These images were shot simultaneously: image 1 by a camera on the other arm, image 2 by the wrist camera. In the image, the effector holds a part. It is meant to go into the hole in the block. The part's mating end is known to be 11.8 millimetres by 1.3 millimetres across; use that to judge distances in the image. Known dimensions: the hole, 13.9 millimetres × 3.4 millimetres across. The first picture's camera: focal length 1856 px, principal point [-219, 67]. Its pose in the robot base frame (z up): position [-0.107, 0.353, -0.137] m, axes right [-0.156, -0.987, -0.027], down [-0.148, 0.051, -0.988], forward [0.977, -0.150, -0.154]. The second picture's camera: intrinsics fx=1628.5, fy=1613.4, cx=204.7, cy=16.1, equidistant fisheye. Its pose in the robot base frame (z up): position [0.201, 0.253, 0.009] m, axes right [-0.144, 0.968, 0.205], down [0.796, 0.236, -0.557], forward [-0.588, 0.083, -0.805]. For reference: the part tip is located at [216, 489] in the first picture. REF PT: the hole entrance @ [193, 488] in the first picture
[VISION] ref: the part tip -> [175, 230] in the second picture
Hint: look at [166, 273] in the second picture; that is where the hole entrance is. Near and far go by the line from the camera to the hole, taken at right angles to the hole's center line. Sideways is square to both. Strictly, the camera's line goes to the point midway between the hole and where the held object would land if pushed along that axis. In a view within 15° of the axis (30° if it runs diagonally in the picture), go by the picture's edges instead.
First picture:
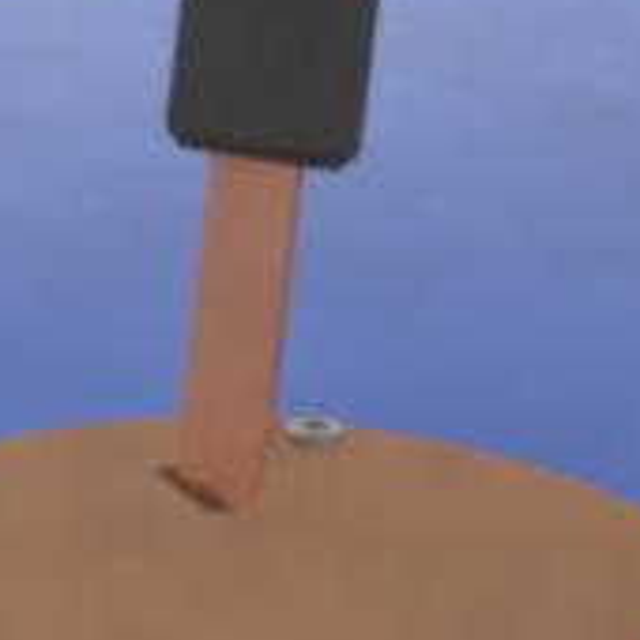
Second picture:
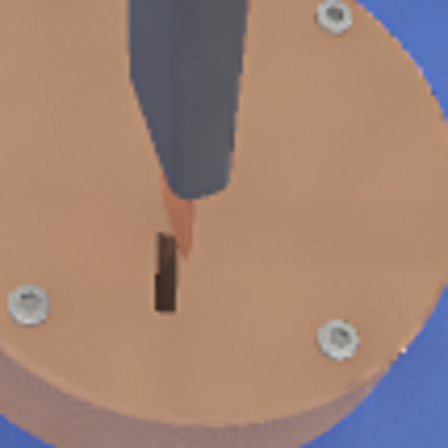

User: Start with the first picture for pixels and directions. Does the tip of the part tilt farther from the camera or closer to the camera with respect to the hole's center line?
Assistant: closer
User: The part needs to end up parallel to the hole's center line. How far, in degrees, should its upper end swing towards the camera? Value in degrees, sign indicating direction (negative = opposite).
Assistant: 9
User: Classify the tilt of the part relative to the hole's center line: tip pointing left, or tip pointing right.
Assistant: left
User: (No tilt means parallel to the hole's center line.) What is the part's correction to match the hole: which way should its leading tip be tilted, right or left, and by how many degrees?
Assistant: Right, 6 degrees
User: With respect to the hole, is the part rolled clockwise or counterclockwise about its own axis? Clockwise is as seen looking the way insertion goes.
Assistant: counterclockwise
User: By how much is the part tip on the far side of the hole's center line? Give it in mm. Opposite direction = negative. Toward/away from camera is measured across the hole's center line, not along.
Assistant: -5.9
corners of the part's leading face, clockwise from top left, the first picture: [178, 477], [182, 477], [256, 502], [252, 502]
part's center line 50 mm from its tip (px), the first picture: [271, 38]
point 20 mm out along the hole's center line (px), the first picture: [195, 318]
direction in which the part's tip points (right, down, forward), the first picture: [-0.11, 0.99, 0.02]
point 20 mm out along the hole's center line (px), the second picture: [192, 215]
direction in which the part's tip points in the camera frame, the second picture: [-0.03, 0.50, 0.87]
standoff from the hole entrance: 2.4 mm
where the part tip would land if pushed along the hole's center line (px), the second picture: [172, 237]
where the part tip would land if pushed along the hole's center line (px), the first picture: [216, 510]
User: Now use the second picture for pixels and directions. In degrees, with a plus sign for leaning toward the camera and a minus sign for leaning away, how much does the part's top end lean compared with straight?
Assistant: +8°
